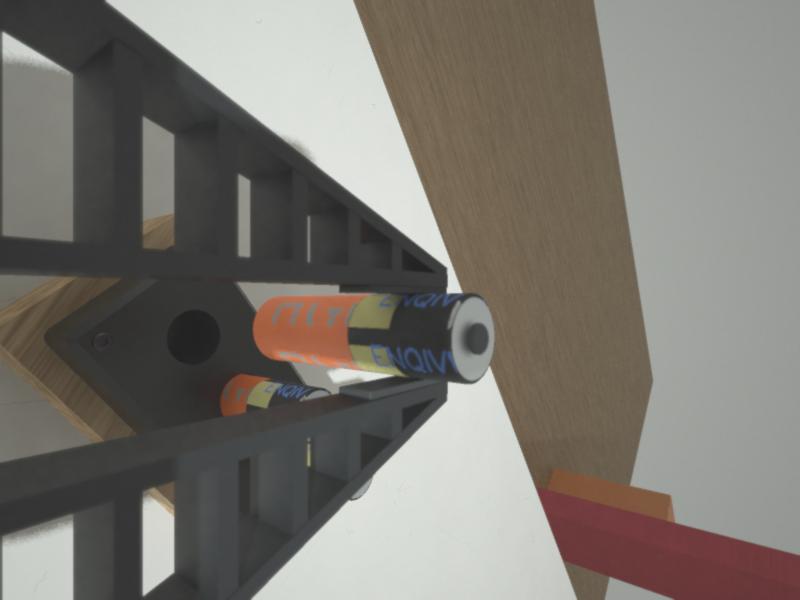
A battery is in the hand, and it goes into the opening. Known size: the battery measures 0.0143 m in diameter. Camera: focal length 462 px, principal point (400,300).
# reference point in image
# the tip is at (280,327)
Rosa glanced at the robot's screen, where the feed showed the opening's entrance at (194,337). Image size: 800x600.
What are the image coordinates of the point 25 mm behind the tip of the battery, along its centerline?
(359,332)
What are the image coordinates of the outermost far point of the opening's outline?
(219,338)
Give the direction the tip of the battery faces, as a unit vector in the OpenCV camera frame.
[-0.77, 0.00, 0.64]
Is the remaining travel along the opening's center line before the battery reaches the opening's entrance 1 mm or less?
no
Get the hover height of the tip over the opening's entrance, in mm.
37.5 mm
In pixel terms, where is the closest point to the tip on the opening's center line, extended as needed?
(279,345)
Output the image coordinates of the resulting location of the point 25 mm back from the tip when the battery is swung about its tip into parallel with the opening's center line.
(361,332)
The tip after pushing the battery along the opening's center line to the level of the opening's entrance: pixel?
(195,322)
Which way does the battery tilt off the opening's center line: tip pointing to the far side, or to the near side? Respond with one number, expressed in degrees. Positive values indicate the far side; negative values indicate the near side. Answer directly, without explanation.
1
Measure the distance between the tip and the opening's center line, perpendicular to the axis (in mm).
4.0 mm
